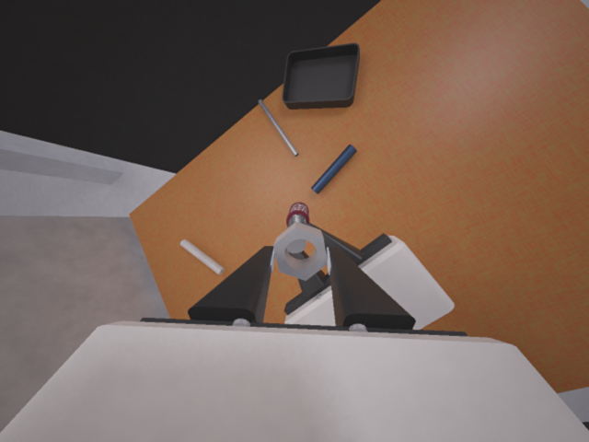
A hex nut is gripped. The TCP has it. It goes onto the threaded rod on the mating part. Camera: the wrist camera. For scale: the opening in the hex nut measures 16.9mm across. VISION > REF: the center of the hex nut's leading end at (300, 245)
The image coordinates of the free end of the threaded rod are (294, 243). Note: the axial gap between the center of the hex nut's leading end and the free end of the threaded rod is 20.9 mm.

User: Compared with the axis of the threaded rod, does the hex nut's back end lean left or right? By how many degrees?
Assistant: right, 0.7°
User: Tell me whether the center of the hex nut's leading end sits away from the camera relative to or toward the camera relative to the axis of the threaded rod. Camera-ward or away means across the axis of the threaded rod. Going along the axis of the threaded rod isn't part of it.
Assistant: toward
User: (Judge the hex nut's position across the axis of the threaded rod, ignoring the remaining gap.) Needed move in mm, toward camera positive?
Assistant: -7.3 mm
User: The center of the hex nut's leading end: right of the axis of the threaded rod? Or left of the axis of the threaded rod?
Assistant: right
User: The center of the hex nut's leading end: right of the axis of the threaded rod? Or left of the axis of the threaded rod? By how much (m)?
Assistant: right, 0.0039 m
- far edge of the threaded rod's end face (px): (293, 253)
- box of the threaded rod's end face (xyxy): [284, 233, 305, 253]
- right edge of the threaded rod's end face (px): (305, 244)
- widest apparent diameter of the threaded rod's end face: 21 px
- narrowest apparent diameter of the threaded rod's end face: 19 px
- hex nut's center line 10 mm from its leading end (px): (300, 252)
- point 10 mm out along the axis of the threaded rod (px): (294, 249)
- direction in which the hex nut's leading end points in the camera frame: [0.03, -0.21, 0.98]
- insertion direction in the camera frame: [0.05, -0.26, 0.96]
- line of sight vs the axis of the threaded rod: 21.8°
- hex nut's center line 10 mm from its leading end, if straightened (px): (300, 253)
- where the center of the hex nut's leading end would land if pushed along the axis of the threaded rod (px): (301, 234)
